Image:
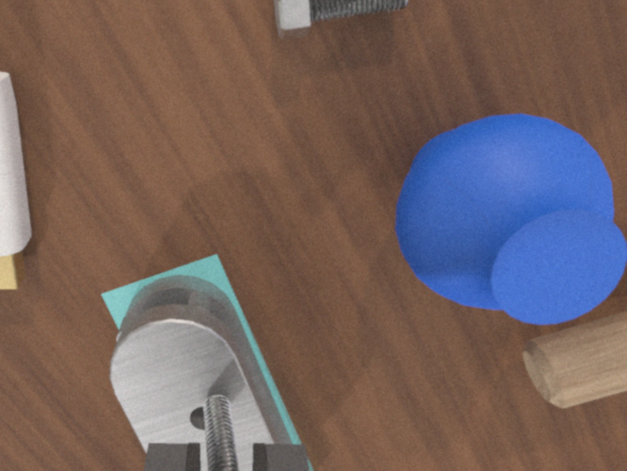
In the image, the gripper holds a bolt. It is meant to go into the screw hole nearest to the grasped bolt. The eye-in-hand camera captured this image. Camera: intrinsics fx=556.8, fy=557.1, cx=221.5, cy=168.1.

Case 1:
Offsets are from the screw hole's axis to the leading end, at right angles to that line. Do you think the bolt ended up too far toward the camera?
Yes
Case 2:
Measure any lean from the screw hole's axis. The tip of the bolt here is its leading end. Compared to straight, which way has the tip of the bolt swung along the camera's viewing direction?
Toward the camera
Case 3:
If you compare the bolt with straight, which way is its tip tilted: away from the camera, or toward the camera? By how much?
Toward the camera, 9.8 degrees
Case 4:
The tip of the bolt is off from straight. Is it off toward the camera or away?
toward
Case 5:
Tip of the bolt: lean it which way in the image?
Right
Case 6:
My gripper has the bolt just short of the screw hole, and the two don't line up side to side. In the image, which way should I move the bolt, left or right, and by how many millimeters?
Left, 2.6 mm
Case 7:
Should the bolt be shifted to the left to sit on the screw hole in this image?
Yes
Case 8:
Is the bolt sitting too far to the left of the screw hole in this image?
No
